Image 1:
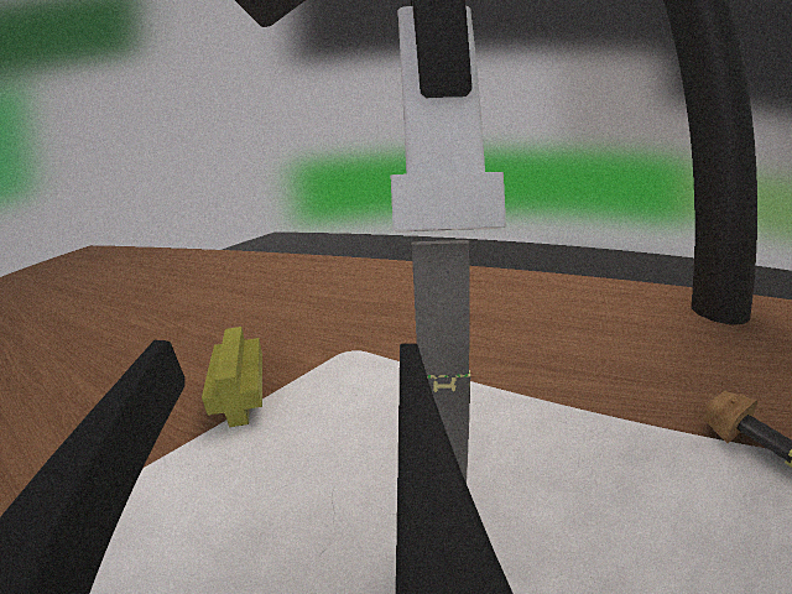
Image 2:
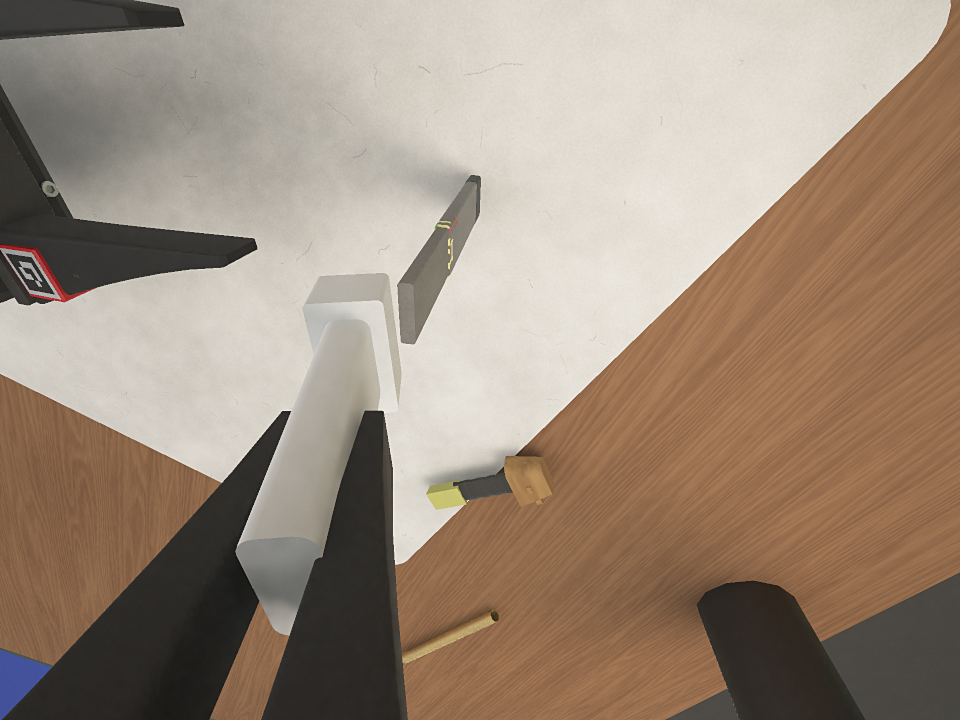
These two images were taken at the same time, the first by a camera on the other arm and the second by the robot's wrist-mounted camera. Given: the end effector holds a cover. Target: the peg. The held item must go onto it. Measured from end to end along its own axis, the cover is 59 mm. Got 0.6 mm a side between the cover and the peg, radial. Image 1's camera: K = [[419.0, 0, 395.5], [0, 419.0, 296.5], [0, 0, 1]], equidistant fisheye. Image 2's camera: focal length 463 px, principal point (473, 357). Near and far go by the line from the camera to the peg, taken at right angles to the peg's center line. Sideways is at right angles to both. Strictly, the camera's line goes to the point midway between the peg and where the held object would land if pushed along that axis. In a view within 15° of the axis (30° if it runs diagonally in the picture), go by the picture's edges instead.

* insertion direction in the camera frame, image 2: [0.14, -0.54, 0.83]
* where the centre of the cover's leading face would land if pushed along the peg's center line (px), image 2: (370, 319)
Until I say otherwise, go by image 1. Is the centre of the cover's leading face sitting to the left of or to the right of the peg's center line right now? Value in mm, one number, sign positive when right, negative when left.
2
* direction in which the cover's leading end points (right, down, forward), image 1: [0.04, 0.99, 0.13]
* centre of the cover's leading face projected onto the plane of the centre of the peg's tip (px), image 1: (448, 249)
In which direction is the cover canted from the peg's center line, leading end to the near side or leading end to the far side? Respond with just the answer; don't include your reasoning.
near side
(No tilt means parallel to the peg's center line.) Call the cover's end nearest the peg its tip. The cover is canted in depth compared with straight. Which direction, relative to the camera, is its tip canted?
Toward the camera
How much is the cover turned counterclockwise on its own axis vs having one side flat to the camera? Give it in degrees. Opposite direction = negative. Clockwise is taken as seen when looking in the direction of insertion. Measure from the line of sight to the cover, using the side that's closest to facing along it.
4
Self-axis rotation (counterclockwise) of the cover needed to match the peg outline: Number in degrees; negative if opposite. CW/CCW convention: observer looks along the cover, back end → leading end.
-3
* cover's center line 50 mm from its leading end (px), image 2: (312, 521)
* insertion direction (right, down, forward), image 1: [0.06, 0.94, 0.34]
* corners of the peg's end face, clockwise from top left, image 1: (412, 241), (468, 240), (469, 242), (411, 244)
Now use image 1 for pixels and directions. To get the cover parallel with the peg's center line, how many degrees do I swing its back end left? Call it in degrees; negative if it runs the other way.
0
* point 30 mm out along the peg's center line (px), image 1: (435, 129)
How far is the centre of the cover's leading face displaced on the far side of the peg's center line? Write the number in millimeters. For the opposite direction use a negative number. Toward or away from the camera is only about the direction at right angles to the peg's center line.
-9
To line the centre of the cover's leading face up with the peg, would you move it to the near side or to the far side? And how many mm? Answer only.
far side, 9 mm
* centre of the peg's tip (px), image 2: (406, 314)
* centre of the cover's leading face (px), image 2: (362, 329)
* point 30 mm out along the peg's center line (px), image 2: (360, 396)
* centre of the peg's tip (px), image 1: (440, 242)
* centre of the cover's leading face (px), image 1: (448, 229)
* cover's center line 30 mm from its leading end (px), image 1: (441, 111)
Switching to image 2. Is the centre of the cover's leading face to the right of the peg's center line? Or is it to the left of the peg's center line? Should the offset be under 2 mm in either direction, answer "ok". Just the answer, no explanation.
left
